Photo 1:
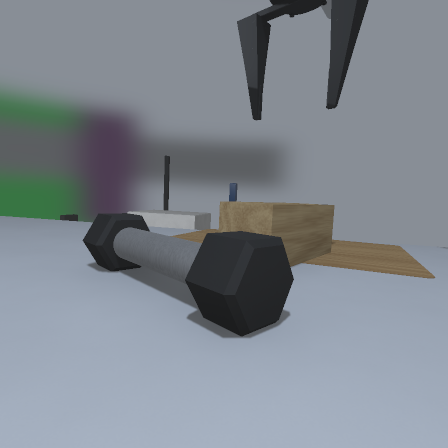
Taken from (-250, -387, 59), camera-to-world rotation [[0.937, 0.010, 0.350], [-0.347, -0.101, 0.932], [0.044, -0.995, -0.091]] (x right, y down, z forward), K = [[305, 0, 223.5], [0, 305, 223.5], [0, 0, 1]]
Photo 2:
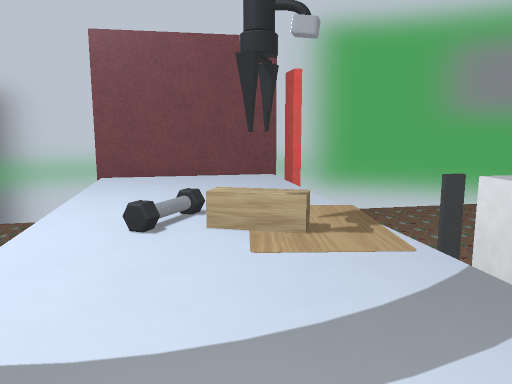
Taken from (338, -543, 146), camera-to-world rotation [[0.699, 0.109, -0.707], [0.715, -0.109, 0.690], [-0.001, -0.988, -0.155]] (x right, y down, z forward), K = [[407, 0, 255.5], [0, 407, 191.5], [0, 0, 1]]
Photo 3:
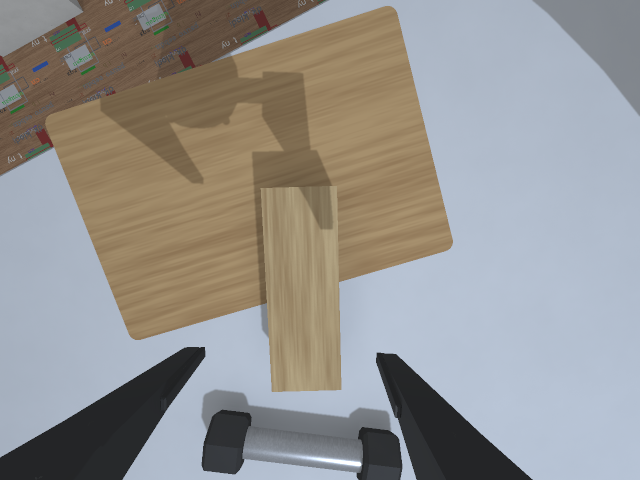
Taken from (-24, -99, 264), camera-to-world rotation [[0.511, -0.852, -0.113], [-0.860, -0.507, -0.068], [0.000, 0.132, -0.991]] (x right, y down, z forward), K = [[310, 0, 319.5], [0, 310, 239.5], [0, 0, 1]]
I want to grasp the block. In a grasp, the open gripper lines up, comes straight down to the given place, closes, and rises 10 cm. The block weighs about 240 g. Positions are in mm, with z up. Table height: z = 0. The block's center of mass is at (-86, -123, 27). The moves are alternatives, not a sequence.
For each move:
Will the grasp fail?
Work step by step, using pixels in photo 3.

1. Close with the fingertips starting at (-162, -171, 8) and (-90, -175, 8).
Open fingertips: (309, 376) and (356, 311)
Their height above the table: 8 mm
Way in: clear.
The fingers overlap it by 46 mm from their tips.
They meet a corner or a slope.
That's too steep for friction to hold.
Answer: Yes

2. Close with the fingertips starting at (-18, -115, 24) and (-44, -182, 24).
Open fingertips: (340, 202) and (396, 274)
Their height above the table: 24 mm
Way in: a finger hits the block at (337, 198).
Answer: Yes

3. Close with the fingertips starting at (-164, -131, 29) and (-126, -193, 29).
Open fingertips: (265, 369) and (354, 367)
Their height above the table: 29 mm
Way in: clear.
The fingers overlap it by 25 mm from their tips.
Width at the pads: 50 mm
Once gripped, the pads press on it head-on.
Weight: about 240 g
Center of mass: (304, 283), 71 mm horizontally from the middle of where it's gripped
The pads can hold that.
Answer: No

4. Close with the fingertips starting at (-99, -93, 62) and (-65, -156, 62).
Open fingertips: (254, 291) and (361, 295)
Their height above the table: 62 mm
Way in: clear.
Between the pads: nothing. They close 8 mm short of it.
Answer: Yes

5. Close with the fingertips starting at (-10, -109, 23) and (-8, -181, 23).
Open fingertips: (339, 189) and (419, 235)
Their height above the table: 23 mm
Way in: a finger hits the block at (337, 188).
Answer: Yes
